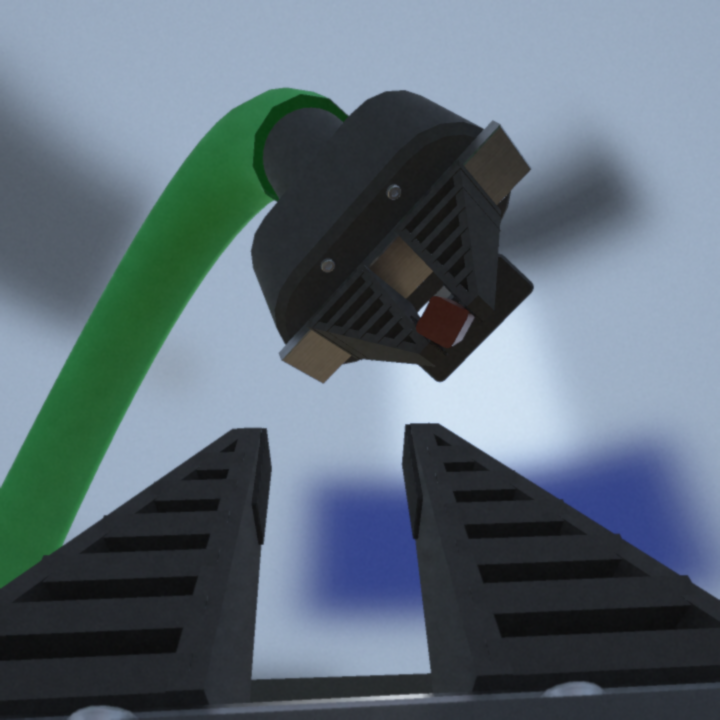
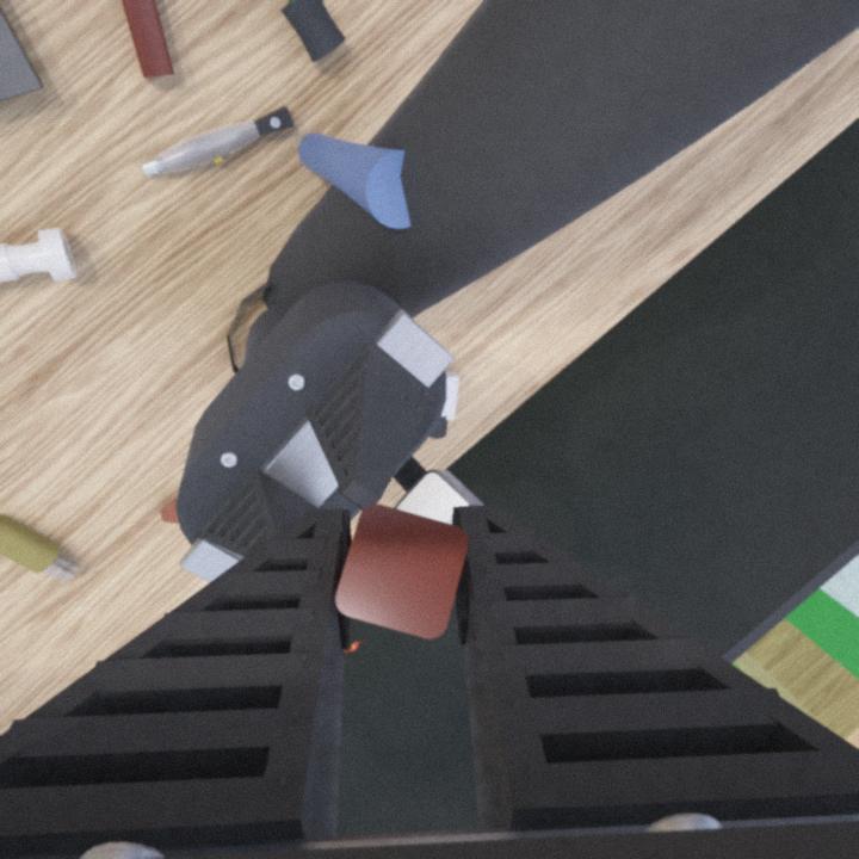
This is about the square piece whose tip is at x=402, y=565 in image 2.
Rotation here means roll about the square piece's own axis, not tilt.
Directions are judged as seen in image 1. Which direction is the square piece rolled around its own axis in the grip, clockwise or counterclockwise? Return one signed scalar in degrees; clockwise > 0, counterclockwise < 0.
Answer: -17
